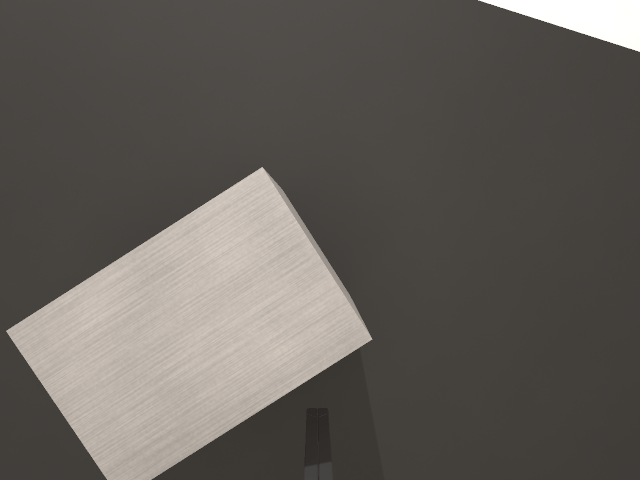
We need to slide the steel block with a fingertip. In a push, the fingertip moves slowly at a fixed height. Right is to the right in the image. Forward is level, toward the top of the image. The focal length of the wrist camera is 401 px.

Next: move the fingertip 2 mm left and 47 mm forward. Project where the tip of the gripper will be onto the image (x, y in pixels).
[311, 296]

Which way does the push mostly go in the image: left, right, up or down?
up

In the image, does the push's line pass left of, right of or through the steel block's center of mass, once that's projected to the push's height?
Right of it

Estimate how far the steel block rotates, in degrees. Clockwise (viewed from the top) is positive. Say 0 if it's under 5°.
-25

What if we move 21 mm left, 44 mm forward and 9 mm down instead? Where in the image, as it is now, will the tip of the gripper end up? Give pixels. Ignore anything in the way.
[265, 299]

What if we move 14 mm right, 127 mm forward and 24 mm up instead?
[362, 55]
